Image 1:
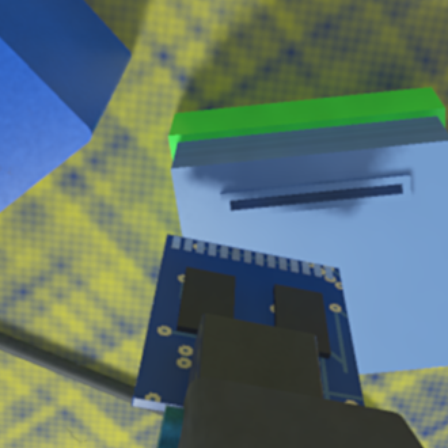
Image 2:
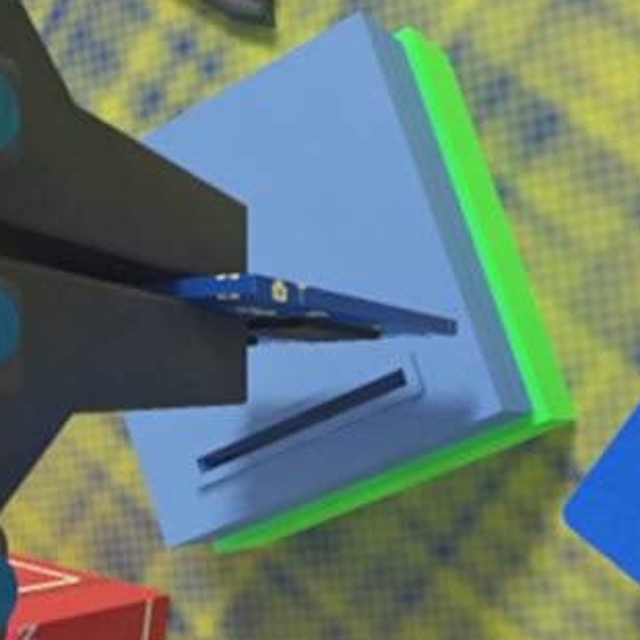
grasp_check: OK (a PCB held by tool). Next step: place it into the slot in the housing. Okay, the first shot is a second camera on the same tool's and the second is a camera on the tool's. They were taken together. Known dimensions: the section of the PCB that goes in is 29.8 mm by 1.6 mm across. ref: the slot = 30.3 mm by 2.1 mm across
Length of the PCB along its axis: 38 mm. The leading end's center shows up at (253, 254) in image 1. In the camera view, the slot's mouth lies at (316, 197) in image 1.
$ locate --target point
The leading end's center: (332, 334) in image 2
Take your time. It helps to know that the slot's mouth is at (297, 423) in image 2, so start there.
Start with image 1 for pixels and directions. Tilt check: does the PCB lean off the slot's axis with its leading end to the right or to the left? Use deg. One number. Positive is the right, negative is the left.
0

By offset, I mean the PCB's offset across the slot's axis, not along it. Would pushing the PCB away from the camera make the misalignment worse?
Yes

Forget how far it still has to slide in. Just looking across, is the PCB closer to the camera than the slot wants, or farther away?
farther away

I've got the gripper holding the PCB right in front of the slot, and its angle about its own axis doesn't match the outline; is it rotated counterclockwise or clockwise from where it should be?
It's rotated 20° clockwise from where it should be.

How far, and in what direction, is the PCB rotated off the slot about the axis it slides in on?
20 degrees clockwise
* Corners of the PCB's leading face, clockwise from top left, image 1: (167, 233), (339, 267), (336, 275), (165, 241)
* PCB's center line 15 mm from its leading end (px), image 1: (253, 309)
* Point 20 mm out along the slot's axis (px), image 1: (326, 260)
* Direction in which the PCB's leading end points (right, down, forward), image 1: [-0.02, -0.42, 0.91]
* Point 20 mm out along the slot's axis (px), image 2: (193, 422)
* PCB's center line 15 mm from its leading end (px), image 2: (254, 322)
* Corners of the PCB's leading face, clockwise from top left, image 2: (217, 333), (457, 320), (457, 335), (217, 348)
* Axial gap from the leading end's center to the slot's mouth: 7.1 mm
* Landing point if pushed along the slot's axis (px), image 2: (363, 339)
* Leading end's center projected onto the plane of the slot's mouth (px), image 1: (253, 232)
